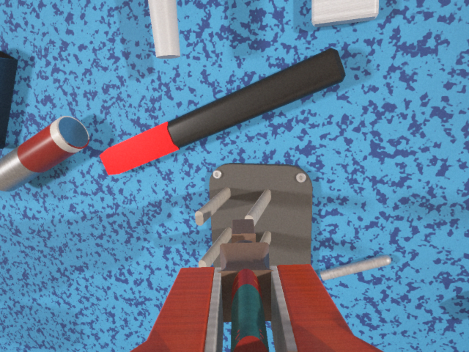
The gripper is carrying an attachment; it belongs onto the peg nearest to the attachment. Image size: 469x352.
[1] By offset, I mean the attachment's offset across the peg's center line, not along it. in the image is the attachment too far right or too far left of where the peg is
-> too far right
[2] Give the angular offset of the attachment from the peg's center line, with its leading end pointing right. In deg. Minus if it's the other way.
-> -17.1
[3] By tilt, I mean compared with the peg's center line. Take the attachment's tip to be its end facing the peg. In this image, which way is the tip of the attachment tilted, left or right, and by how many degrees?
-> Left, 17.1 degrees
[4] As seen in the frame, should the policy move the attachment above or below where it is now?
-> Below
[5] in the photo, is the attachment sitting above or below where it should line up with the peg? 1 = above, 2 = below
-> 1
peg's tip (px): (249, 222)
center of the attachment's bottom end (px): (243, 232)
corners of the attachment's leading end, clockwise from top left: (231, 219), (253, 218), (254, 246), (232, 246)
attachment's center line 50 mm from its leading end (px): (248, 330)
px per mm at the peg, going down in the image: 2.3
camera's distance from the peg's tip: 12.9 cm
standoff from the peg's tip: 12.6 mm
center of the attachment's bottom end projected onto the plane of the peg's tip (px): (251, 220)
